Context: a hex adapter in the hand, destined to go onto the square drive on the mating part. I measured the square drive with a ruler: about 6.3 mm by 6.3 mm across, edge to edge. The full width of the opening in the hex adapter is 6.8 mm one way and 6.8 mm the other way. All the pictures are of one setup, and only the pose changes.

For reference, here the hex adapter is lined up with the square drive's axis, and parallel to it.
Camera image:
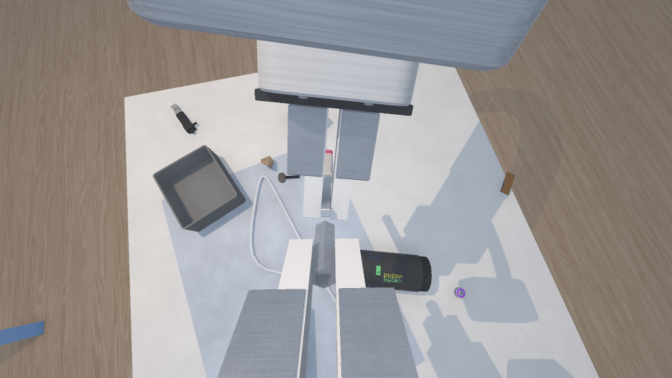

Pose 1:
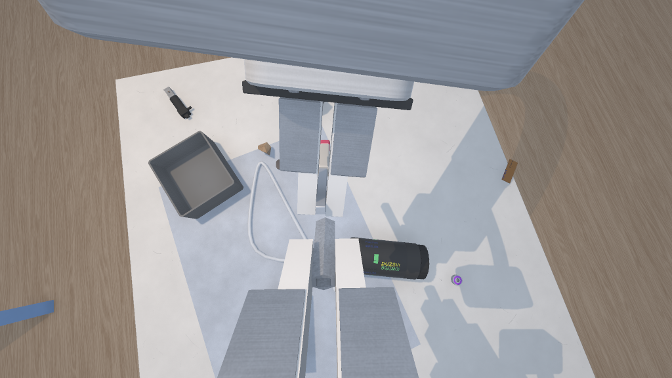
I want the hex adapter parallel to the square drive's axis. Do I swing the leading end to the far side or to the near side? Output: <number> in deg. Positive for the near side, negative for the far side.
-5
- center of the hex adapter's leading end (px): (325, 224)

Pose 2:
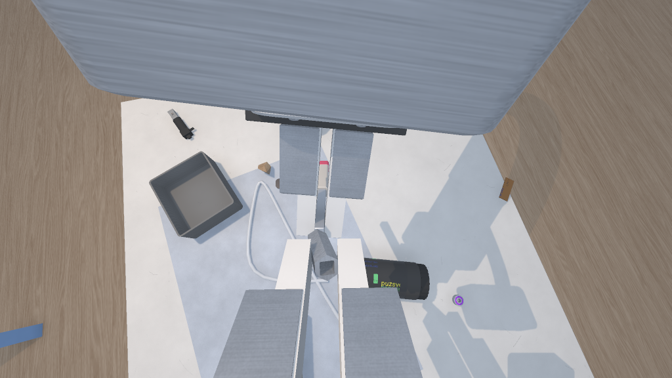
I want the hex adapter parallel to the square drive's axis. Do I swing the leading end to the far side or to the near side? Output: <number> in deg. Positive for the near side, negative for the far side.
19
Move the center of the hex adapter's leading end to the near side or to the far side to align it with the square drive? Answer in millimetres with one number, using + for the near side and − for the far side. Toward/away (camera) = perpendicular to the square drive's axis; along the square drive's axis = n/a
-3.0
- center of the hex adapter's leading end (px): (317, 238)

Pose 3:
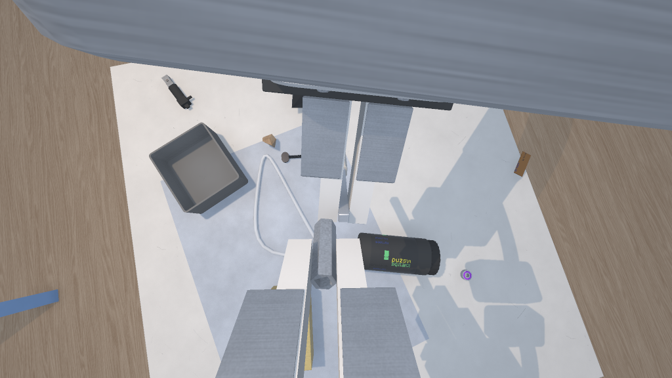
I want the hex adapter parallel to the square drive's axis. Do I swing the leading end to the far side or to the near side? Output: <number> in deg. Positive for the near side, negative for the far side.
-1
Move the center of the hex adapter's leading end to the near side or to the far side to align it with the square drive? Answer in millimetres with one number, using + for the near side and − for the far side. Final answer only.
3.9
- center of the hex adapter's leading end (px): (325, 225)

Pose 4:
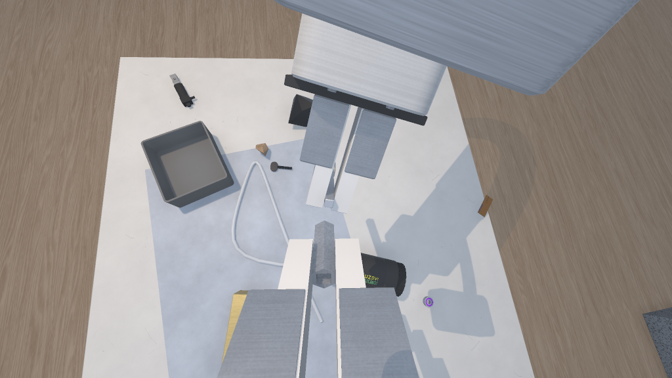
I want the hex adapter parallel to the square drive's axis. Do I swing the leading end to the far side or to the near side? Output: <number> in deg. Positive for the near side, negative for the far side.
0
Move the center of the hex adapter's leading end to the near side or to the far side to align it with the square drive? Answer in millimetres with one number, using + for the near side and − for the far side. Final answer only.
1.7
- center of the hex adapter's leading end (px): (324, 228)
